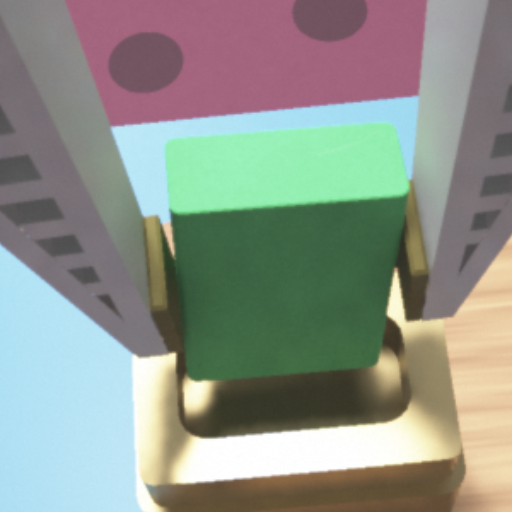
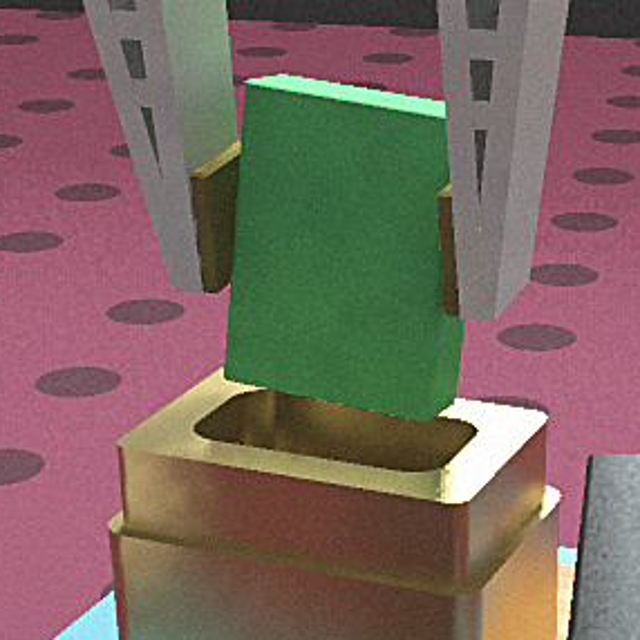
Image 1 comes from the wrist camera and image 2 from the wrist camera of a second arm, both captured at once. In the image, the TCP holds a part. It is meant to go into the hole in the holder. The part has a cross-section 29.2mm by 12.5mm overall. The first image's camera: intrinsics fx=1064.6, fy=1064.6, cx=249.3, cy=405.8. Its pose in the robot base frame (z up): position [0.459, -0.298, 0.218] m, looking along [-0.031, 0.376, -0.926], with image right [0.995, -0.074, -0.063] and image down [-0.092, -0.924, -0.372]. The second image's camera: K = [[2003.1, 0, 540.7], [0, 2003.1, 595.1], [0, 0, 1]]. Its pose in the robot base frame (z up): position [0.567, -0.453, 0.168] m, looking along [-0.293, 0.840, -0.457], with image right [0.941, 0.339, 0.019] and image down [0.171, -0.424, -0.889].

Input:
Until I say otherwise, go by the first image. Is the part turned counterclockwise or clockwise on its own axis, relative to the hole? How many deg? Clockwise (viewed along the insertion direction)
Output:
counterclockwise, 2 degrees
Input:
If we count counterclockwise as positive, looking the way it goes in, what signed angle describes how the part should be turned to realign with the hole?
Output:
-2°
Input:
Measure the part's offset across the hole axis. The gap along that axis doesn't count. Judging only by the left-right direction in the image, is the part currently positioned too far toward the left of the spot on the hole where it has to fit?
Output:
Yes
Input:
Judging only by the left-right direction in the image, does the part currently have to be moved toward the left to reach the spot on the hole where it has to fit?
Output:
No
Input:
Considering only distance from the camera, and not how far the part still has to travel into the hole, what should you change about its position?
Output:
Move it closer to the camera
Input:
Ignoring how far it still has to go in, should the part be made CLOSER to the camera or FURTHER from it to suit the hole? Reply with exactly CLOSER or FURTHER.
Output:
CLOSER
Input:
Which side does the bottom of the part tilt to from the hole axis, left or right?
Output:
left
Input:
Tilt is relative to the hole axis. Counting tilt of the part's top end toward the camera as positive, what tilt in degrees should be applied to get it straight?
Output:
8°
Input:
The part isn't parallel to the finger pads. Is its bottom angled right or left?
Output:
left
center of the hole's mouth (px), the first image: (291, 374)
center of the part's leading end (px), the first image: (280, 341)
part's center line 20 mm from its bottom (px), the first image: (282, 260)
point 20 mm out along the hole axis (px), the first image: (287, 316)
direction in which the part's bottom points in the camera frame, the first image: [0.01, 0.50, 0.86]
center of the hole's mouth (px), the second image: (336, 429)
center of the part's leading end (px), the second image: (339, 391)
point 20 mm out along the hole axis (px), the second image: (331, 283)
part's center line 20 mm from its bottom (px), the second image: (354, 242)
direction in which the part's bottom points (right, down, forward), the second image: [-0.13, 0.93, 0.35]
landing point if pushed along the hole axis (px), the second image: (340, 416)
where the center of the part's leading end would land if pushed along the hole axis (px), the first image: (280, 351)
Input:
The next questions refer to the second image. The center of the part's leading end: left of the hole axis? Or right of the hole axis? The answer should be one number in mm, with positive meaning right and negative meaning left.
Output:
1
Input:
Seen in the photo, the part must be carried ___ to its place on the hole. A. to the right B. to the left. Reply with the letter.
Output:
B
